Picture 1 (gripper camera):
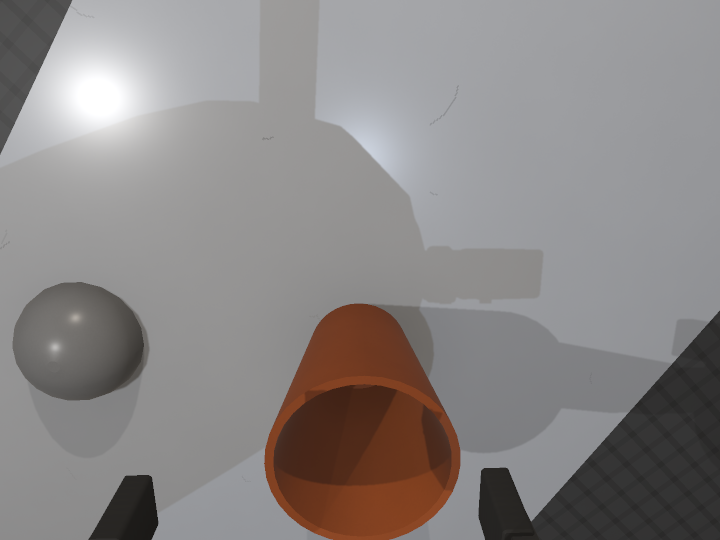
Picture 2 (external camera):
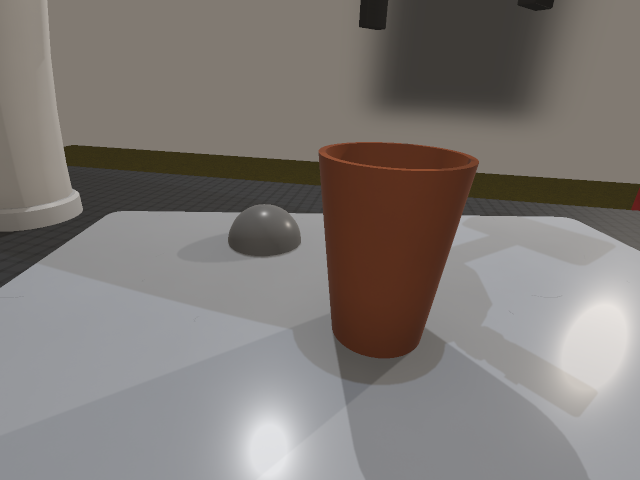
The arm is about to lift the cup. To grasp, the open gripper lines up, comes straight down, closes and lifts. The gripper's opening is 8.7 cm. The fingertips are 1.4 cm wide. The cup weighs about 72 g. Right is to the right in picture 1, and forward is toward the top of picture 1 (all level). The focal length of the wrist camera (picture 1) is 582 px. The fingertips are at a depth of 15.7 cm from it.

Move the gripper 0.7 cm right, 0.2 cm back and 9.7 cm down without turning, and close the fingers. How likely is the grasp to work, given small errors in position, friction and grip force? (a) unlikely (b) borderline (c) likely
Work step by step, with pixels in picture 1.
Open fingertips: (245, 349) and (448, 346)
Their height above the table: 7.0 cm
Way in: clear.
The fingers overlap it by 3.5 cm from their tips.
They meet a corner or a slope.
That's too steep for friction to hold.
Answer: a
